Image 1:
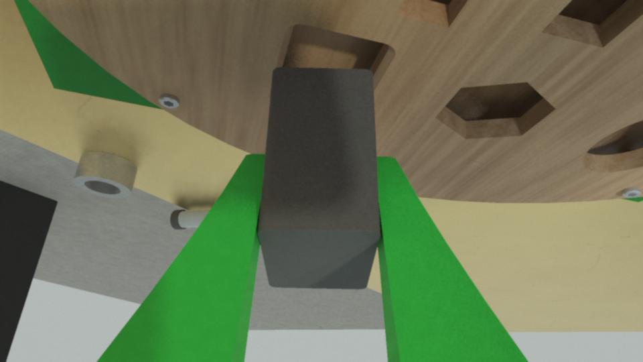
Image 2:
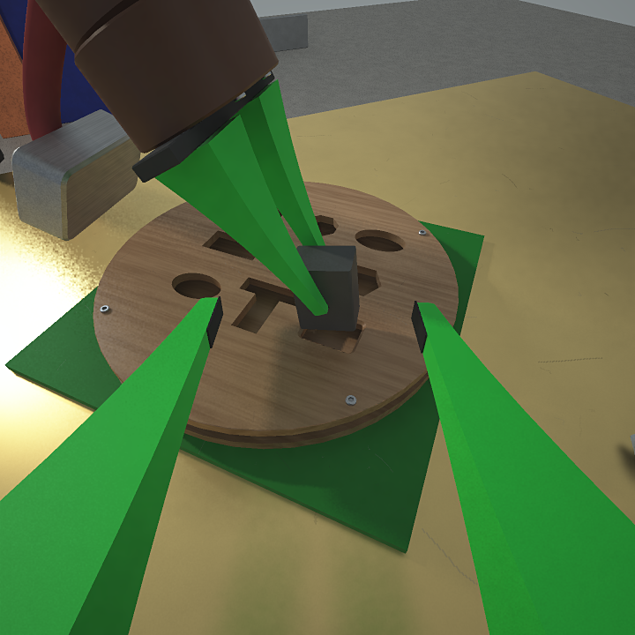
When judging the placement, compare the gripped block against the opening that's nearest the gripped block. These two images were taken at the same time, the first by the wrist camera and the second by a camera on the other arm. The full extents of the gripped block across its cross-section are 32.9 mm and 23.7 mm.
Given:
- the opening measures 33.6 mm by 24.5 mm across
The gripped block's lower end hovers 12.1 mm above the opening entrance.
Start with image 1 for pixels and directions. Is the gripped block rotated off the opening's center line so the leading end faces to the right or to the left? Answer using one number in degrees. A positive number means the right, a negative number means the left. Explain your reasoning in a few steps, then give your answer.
Leading end at [321, 112]
30 mm back along its center line: [319, 215]
If it were straight, that would be at [310, 221]
The difference has a component of 8.6 px to the right
At about 4.29 px/mm, that's 8.6 / 4.29 = 2.0 mm
Its rear end leans asin(2.0 / 30) = 4° that way, so its leading end points to the left
So: -4
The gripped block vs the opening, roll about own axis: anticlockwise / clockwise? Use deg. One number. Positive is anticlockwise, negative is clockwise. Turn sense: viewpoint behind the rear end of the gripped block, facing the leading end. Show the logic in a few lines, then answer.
Across its leading end, its midline runs from [276, 111] to [367, 113]
Matched to the opening, that would run from [276, 105] to [365, 120]
So it's rolled about 13° anticlockwise
So: 13
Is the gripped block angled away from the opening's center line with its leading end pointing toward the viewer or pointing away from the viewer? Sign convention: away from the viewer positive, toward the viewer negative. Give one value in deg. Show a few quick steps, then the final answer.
If it were straight, the gripped block would be seen about 59° from end-on
It's seen about 51° from end-on
Its rear end leans 59 - 51 = 8° toward the viewer, so its leading end points away from the viewer
So: 8
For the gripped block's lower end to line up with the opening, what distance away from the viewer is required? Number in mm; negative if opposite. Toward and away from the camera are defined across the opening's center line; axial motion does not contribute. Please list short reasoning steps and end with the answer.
Image 1: leading end at [321, 112], opening at [326, 77]
Image 2: leading end at [330, 316], opening at [332, 329]
Let g be the gap along the axis, d the offset away from image 1's camera, and s the offset to the right in image 1
s ≈ -0.3 mm
In image 1 it looks 9.1 mm out along the axis: 0.82 g + 0.57 d = 9.1
In image 2 it looks -1.4 mm across the axis (right is positive): 0.98 d + 0.18 s = -1.4
Solving: g = 12.1 mm, d = -1.4 mm
So: 1.4
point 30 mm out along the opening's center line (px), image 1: [316, 177]
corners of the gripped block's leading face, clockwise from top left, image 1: [271, 66], [373, 69], [362, 149], [279, 147]
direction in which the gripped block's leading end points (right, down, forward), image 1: [0.02, -0.85, 0.52]
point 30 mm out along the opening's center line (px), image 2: [333, 294]
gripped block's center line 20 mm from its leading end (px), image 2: [326, 289]
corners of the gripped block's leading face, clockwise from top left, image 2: [307, 302], [360, 304], [355, 331], [299, 328]
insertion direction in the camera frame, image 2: [0.00, 0.67, 0.74]
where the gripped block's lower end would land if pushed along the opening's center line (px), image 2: [329, 329]
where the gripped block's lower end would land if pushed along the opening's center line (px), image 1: [326, 74]
